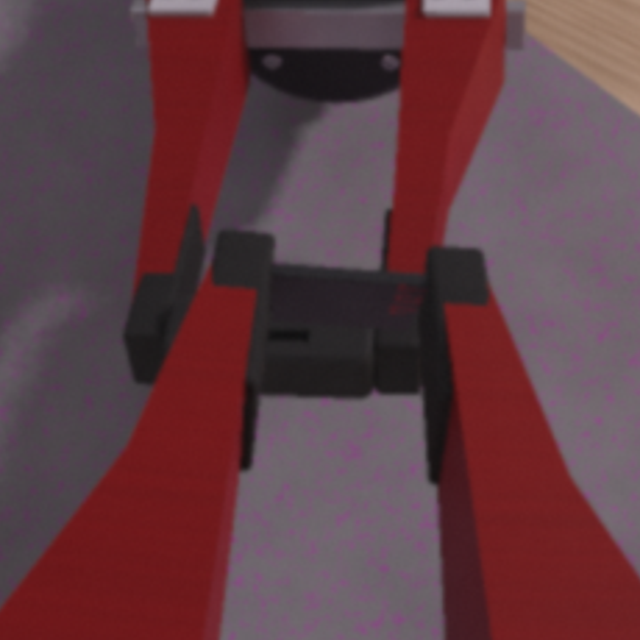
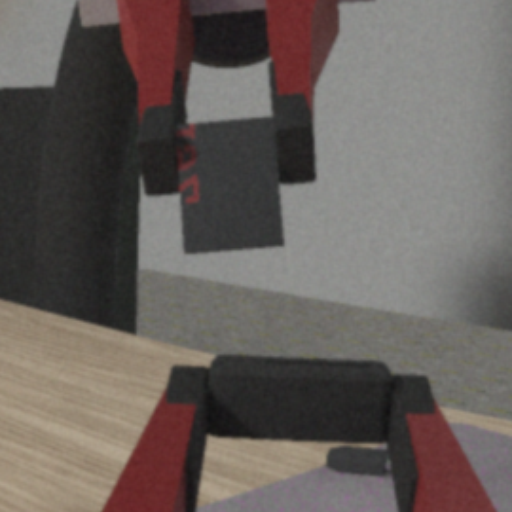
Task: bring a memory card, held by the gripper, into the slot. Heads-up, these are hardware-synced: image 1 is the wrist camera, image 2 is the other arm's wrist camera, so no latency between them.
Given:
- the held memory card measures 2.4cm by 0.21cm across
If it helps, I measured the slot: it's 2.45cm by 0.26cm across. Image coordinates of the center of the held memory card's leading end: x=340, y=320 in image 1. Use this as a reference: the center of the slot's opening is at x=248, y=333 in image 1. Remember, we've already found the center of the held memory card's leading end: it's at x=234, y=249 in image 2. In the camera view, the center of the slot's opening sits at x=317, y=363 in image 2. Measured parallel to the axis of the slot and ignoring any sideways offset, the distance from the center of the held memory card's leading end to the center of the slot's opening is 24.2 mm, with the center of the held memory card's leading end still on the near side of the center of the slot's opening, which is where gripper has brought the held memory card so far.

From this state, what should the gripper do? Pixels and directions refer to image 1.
Tilt the memory card's tail end 3.0° left and 18.1° away from the camera, pivoting on its leading end. Shift the memory card 17.4 mm left and 15.1 mm away from the camera. Then push it straight in.

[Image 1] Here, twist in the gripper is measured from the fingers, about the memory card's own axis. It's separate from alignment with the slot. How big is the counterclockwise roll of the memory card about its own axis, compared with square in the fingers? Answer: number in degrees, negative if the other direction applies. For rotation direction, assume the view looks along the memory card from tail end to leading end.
0.0
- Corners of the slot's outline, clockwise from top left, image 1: x=188, y=325, x=310, y=330, x=309, y=341, x=186, y=336
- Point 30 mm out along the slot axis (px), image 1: x=227, y=252
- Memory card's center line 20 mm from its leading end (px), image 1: x=346, y=293
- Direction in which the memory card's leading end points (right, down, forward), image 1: [-0.04, 0.43, 0.90]
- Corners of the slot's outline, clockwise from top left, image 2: x=264, y=359, x=369, y=364, x=370, y=367, x=264, y=362
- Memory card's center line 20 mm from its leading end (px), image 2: x=228, y=168
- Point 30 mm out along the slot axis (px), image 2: x=324, y=235
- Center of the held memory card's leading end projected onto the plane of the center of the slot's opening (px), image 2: x=230, y=348
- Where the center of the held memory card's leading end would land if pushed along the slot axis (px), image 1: x=348, y=382

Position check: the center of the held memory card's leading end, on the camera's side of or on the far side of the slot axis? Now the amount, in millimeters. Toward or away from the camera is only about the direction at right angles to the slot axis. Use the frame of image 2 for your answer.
10.0 mm to the far side

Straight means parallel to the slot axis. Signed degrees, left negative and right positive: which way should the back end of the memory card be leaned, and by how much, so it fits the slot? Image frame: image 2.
+7.5°

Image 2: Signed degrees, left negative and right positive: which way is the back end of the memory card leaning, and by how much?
-7.5°
